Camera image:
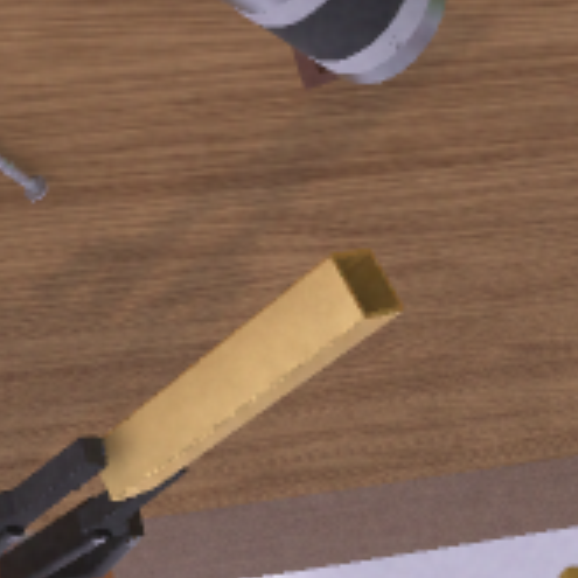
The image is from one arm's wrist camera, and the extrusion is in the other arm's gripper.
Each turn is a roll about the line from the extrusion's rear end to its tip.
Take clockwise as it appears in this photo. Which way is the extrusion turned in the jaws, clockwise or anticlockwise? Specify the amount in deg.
Anticlockwise, 19°

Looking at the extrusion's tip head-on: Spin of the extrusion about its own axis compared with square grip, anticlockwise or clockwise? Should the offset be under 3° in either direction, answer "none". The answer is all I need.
Anticlockwise

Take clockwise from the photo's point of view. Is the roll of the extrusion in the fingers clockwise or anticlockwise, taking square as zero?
Anticlockwise

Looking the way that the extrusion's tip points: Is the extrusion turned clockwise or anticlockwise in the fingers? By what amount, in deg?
Clockwise, 19°
